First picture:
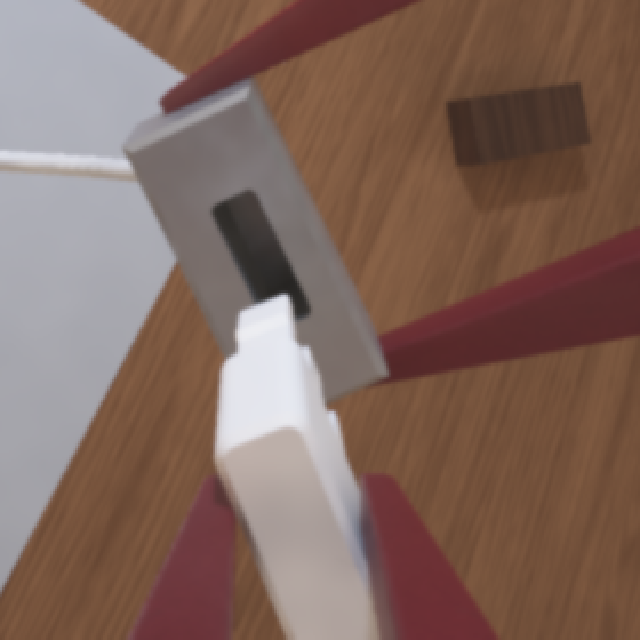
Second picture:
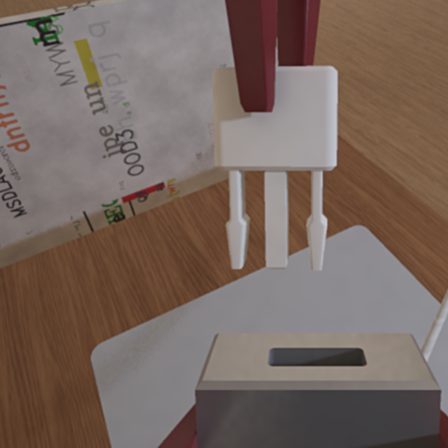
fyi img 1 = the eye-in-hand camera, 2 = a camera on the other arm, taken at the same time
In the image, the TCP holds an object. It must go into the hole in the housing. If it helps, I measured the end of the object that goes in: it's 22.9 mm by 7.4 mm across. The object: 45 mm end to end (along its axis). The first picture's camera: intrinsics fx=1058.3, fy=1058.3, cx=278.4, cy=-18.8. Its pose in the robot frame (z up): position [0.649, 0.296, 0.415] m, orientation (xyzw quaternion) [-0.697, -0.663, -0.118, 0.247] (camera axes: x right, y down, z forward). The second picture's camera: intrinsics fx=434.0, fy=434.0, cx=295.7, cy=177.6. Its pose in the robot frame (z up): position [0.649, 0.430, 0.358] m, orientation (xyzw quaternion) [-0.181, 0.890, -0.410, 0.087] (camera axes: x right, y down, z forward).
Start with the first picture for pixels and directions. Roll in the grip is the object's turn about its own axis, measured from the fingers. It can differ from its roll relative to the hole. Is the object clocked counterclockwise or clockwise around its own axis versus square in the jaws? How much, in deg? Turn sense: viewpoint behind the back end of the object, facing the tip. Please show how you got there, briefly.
Across its tip, its midline runs from [265, 378] to [313, 359]
Square in the fingers, that would run from [263, 368] to [315, 368]
So it's rolled about 22° counterclockwise
Answer: counterclockwise, 22 degrees
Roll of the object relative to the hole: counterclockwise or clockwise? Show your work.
Across its tip, its midline runs from [265, 378] to [313, 359]
Matched to the hole, that would run from [265, 380] to [312, 357]
So it's rolled about 4° clockwise
Answer: clockwise
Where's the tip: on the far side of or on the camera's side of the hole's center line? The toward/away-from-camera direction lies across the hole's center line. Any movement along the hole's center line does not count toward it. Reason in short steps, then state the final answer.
The first picture: tip at [289, 368], hole at [261, 261]
The second picture: tip at [277, 263], hole at [316, 356]
Let g be the gap along the axis, d the offset away from the first picture's camera, and s the offset to the right in the first picture
s ≈ 3.5 mm
In the first picture it looks 15.0 mm out along the axis: 0.29 g + 0.96 d - 0.03 s = 15.0
In the second picture it looks 19.9 mm out along the axis: 0.85 g + 0.18 d - 0.49 s = 19.9
Solving: g = 23.6 mm, d = 8.6 mm
Answer: far side
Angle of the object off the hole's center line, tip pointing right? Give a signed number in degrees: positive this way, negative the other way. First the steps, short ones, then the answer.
Tip at [289, 368]
30 mm back along its center line: [297, 474]
If it were straight, that would be at [297, 473]
The difference has a component of 0.4 px right
At about 8.71 px/mm, that's 0.4 / 8.71 = 0.0 mm
Its back end leans asin(0.0 / 30) = 0° that way
Answer: 0
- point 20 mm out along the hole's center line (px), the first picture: [261, 302]
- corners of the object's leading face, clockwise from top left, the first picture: [238, 312], [286, 293], [339, 424], [291, 443]
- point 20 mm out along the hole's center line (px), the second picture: [317, 278]
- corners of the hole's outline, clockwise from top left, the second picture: [269, 347], [362, 347], [367, 366], [267, 366]
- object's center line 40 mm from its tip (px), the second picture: [275, 90]
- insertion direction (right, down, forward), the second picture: [0.00, 0.99, 0.16]
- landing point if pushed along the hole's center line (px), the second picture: [278, 356]
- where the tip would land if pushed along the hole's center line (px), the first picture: [285, 311]
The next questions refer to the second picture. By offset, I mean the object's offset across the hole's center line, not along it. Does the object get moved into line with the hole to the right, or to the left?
right
